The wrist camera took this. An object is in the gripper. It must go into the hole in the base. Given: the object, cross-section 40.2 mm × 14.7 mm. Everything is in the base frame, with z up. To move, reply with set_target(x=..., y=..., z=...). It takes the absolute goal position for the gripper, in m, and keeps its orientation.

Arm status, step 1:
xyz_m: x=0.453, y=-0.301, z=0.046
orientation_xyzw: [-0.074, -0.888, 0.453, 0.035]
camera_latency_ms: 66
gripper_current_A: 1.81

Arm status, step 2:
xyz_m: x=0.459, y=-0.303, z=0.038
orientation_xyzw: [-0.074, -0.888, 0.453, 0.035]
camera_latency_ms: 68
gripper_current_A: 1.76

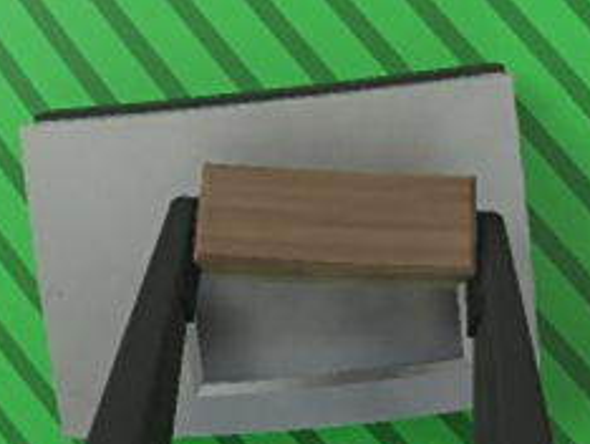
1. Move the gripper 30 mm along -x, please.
set_target(x=0.429, y=-0.303, z=0.038)
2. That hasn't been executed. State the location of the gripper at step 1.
x=0.453, y=-0.301, z=0.046
